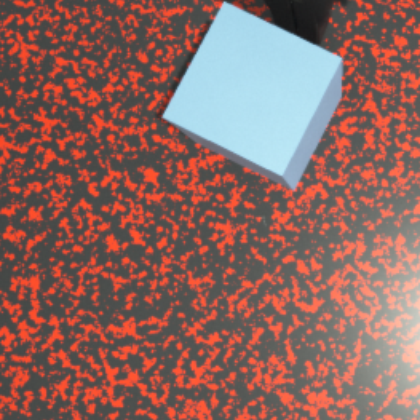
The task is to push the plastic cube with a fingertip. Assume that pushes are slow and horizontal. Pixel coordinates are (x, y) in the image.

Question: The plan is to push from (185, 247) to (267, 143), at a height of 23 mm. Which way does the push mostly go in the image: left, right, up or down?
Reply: up

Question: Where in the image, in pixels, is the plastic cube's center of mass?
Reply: (262, 105)

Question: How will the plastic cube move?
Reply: It slides, and turns counterclockwise by about 10° (seen from above).
